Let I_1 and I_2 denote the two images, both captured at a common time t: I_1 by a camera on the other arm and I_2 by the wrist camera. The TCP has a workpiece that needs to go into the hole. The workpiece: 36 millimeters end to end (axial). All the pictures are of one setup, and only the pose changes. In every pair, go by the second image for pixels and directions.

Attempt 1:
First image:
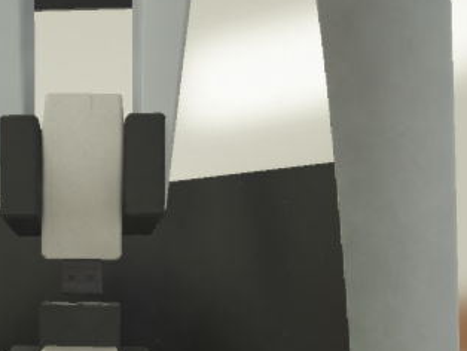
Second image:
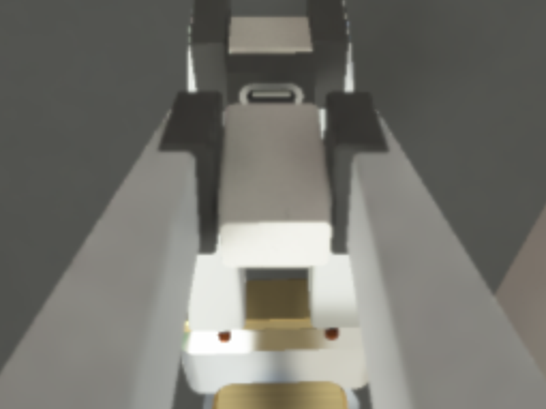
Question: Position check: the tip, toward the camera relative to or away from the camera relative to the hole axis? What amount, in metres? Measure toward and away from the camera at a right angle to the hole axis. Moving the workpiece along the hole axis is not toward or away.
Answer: 0.0000 m
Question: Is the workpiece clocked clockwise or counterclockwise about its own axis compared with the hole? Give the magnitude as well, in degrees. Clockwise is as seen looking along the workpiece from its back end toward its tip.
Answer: 0.0 degrees
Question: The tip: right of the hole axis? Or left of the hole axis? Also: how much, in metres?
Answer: 0.0000 m
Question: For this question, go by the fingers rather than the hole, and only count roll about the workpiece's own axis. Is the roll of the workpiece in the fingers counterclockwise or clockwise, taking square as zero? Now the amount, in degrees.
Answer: 0.0 degrees
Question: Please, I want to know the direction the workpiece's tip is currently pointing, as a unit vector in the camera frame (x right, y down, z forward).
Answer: [-0.03, -0.54, 0.84]
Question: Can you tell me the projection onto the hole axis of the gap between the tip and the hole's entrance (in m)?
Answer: 0.0018 m

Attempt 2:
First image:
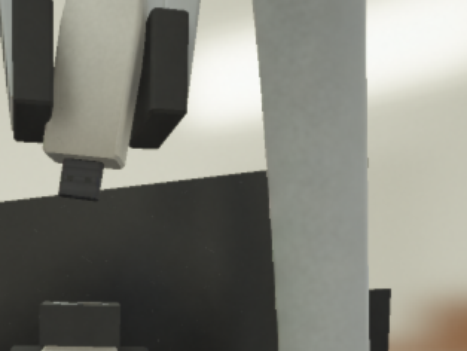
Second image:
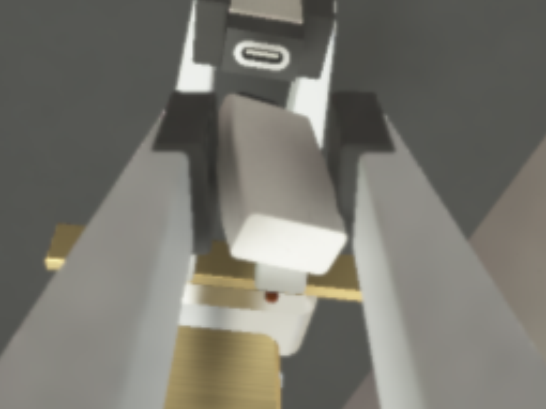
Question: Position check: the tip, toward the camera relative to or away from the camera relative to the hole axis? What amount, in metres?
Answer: Toward, 0.0013 m
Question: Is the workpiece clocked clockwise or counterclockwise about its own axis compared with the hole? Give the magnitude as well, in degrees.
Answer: Clockwise, 13.7 degrees
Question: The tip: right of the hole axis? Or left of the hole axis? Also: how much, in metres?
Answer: Left, 0.0008 m
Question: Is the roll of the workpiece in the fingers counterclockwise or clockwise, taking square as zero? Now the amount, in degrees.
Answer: Clockwise, 23.2 degrees
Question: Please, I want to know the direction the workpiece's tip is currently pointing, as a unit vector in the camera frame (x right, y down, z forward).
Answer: [-0.16, -0.55, 0.82]
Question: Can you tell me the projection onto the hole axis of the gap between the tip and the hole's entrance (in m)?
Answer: 0.0204 m

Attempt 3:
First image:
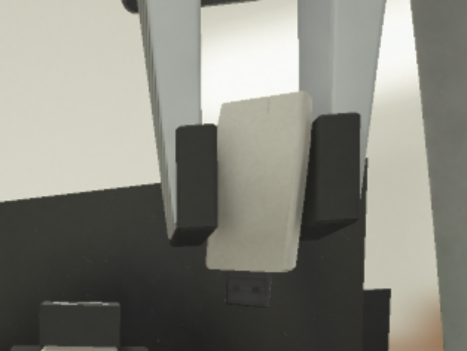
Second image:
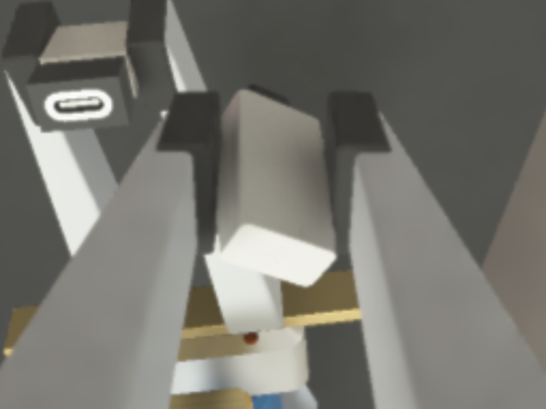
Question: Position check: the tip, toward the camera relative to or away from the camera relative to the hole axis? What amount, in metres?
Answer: Toward, 0.0078 m
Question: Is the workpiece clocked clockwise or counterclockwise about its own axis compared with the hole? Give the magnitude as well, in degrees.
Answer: Clockwise, 32.9 degrees
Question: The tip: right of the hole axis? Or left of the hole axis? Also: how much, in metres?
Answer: Right, 0.0316 m
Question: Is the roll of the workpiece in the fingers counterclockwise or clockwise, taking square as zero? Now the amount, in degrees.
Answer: Clockwise, 28.6 degrees
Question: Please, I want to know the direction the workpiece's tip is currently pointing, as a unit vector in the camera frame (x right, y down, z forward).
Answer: [-0.06, -0.62, 0.78]
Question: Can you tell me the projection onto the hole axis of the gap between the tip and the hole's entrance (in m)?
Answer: 0.0004 m

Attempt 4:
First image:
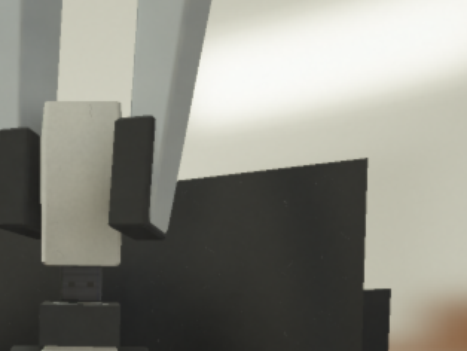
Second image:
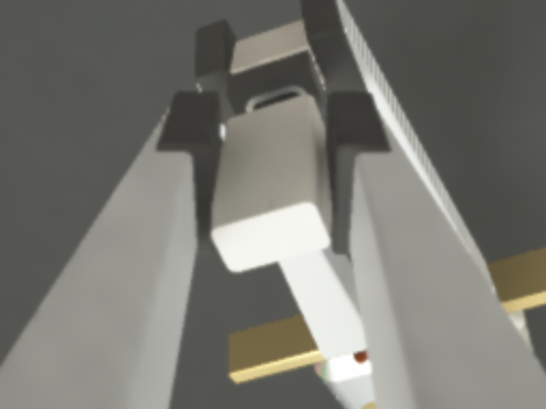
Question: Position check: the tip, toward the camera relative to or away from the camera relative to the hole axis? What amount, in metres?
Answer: 0.0000 m
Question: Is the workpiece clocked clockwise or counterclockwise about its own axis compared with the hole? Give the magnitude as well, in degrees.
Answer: 0.0 degrees
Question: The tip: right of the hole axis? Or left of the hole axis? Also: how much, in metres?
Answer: 0.0000 m
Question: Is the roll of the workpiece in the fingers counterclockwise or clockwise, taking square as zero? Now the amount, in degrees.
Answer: Counterclockwise, 20.8 degrees
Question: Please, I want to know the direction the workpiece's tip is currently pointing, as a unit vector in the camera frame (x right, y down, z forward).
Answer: [0.01, -0.50, 0.87]
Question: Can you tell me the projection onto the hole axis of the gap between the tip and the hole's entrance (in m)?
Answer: 0.0005 m

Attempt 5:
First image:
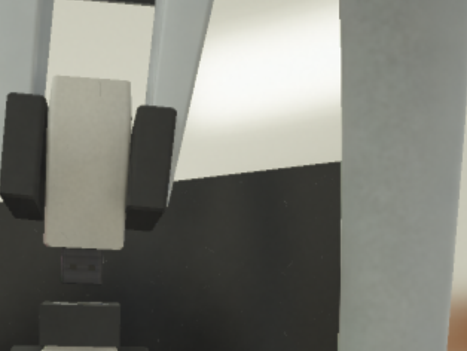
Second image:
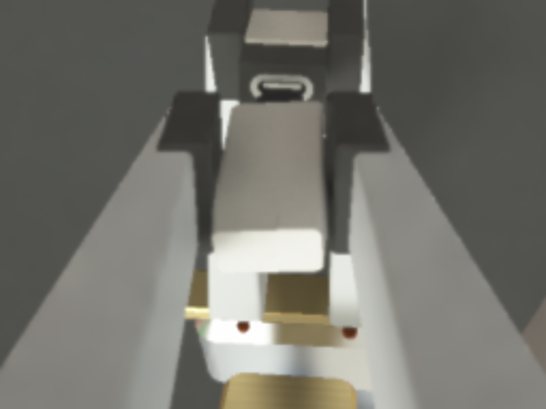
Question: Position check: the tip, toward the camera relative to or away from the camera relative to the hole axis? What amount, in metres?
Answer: Toward, 0.0001 m
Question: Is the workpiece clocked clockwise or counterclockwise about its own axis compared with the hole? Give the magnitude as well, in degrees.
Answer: Counterclockwise, 5.1 degrees
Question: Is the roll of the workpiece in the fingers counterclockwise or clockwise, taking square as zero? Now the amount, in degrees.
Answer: Counterclockwise, 5.3 degrees
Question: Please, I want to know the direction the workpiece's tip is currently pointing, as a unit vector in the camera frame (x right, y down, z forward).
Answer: [0.04, -0.59, 0.81]
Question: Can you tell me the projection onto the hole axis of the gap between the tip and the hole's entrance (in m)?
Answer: 0.0039 m

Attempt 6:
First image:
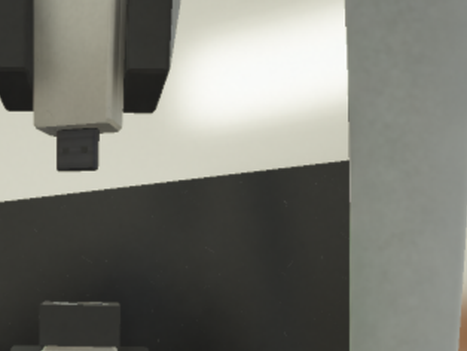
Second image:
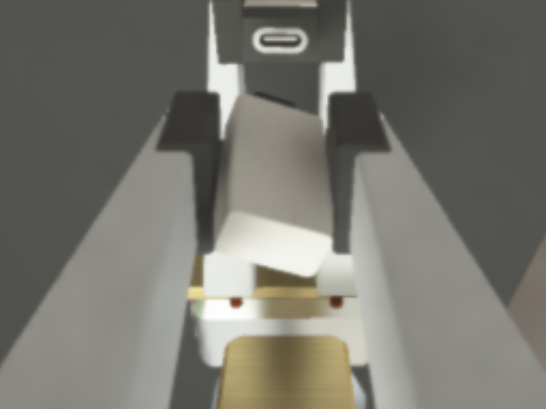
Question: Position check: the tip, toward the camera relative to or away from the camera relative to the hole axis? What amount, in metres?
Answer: Away, 0.0017 m
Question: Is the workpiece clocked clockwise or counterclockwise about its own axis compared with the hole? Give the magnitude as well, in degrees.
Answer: Clockwise, 19.7 degrees
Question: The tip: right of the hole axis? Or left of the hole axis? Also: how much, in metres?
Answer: Left, 0.0010 m
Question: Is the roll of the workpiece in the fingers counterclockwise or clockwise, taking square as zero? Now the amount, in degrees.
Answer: Clockwise, 19.7 degrees
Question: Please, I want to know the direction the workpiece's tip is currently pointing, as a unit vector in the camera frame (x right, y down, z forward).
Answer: [-0.01, -0.54, 0.84]
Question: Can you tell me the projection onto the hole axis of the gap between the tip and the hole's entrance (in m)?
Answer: 0.0250 m
